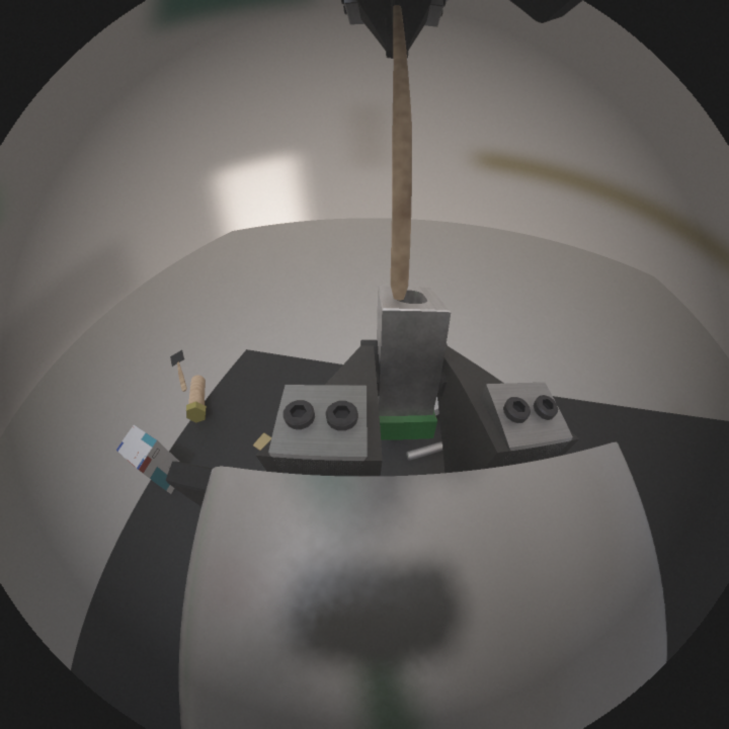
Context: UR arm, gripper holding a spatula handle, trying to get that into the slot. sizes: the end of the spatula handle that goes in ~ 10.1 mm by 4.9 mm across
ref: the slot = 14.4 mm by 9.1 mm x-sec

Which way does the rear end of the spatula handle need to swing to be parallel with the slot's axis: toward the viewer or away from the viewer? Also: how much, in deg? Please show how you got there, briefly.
If it were straight, the spatula handle would be seen about 73° from end-on
It's seen about 73° from end-on
Its rear end leans 73 - 73 = 0°
Answer: 0°

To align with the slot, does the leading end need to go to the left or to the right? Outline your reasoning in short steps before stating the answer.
Leading end at (398, 296), slot at (410, 296)
Gap along the axis ≈ 0.6 mm
Pushed straight in, it lands at (398, 298)
Its miss has a component of 11.8 px to the left
Scale that way ≈ 3.45 px/mm
Offset = 11.8 / 3.45 = 3.4 mm
Answer: right

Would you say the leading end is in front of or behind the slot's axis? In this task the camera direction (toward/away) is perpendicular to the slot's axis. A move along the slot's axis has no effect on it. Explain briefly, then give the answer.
Leading end at (398, 296), slot at (410, 296)
Gap along the axis ≈ 0.6 mm
Pushed straight in, it lands at (398, 298)
Its miss has a component of 3.4 px toward the viewer
Scale that way ≈ 0.98 px/mm
Offset = 3.4 / 0.98 = 3.5 mm
Answer: in front

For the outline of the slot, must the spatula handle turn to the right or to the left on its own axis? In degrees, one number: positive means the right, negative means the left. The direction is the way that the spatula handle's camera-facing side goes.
5
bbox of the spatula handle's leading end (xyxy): [393, 293, 403, 300]
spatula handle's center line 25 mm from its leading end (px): (401, 207)
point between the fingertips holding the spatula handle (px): (398, 26)
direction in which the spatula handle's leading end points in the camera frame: [0.00, 0.85, 0.52]
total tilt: 0°
